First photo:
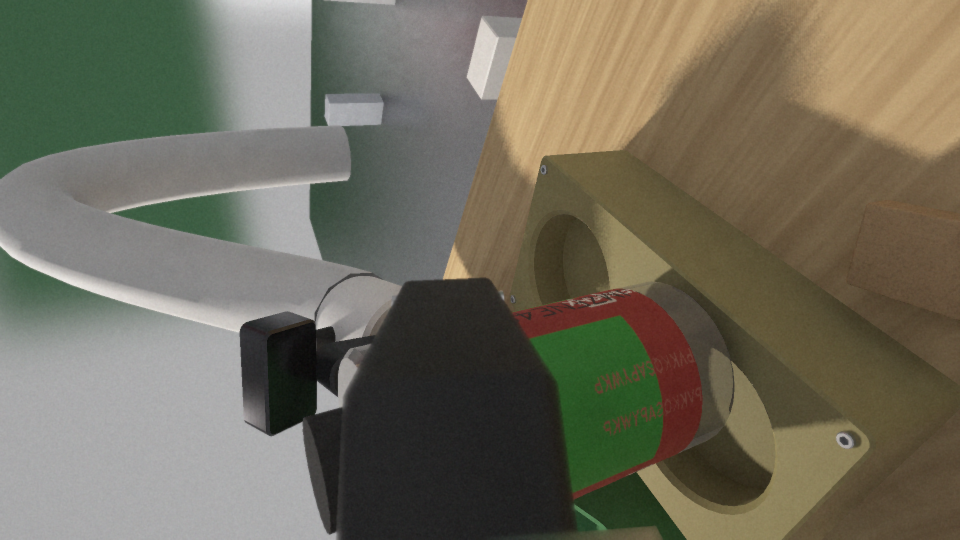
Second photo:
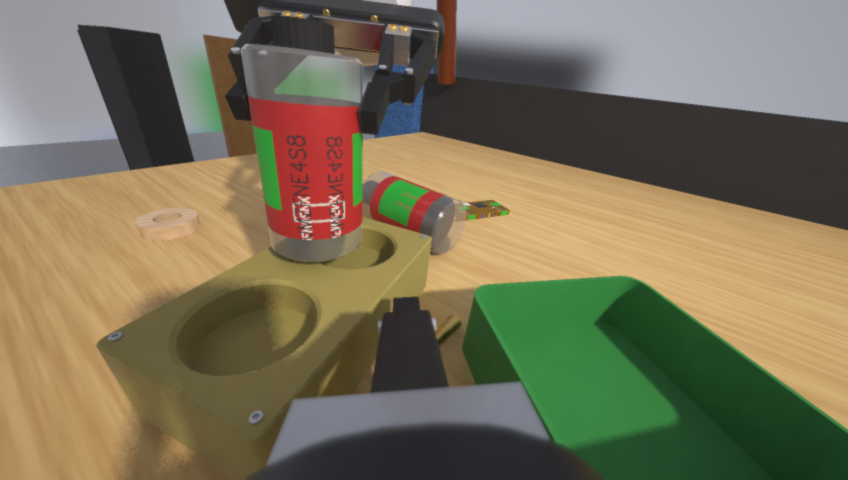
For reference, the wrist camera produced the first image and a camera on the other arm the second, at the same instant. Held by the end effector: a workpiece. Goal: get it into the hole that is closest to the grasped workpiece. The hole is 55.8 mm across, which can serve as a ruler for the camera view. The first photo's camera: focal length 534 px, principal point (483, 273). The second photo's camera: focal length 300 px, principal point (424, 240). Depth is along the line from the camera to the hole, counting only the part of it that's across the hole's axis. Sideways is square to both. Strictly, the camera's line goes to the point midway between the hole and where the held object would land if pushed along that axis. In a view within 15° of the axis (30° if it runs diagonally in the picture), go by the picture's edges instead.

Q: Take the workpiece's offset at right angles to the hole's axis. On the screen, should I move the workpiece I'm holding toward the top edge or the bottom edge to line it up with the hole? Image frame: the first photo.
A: bottom

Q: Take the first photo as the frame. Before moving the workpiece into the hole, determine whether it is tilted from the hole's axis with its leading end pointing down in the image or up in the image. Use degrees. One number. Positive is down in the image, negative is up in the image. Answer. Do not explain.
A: -1

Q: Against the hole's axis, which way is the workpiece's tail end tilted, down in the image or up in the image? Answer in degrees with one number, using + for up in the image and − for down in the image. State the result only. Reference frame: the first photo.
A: -1

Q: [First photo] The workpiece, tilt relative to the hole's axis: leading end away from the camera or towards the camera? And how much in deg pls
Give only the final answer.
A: Away, 1°

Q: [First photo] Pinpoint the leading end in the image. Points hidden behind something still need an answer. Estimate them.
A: (666, 360)

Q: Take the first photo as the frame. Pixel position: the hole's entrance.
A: (693, 421)

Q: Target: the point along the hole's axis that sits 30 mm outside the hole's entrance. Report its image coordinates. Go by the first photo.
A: (623, 448)

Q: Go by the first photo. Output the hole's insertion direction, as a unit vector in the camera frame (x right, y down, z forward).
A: [0.89, -0.16, 0.43]

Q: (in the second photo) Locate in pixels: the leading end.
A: (318, 241)

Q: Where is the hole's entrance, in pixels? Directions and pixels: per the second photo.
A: (353, 243)

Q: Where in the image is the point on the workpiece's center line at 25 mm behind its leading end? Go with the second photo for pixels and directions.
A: (316, 204)

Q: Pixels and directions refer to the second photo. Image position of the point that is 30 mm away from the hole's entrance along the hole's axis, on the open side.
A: (352, 202)

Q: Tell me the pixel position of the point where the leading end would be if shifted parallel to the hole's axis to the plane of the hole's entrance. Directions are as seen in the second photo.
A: (319, 247)

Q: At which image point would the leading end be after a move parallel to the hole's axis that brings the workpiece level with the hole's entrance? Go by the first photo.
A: (677, 357)

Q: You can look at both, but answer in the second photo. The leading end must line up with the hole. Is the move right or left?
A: Right

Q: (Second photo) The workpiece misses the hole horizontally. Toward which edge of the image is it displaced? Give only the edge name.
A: left
